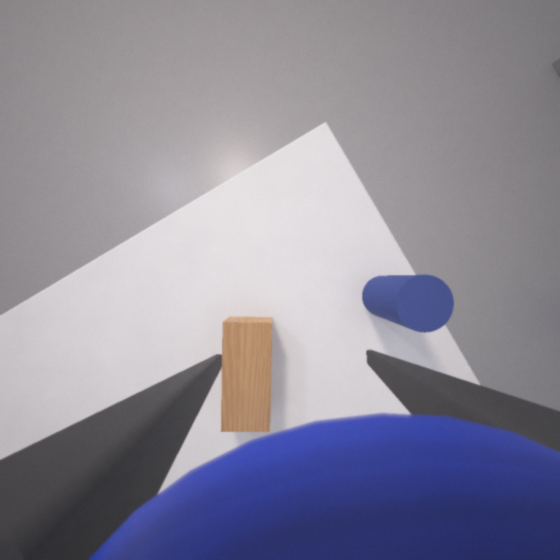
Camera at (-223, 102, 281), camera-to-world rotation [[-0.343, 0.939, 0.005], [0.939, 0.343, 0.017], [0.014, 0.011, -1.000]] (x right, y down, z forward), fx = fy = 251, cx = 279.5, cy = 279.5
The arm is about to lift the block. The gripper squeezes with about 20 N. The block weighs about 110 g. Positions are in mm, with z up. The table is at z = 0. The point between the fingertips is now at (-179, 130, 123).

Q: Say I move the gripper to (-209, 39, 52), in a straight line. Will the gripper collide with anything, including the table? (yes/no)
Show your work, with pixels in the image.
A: Path of the gripper's tip: (294, 358) to (206, 267)
Height above the table: 123 mm to 52 mm
Nothing is in the way.
Answer: no

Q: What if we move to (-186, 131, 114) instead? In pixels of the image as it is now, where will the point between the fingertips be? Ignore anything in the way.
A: (297, 344)

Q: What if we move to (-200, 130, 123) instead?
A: (306, 326)
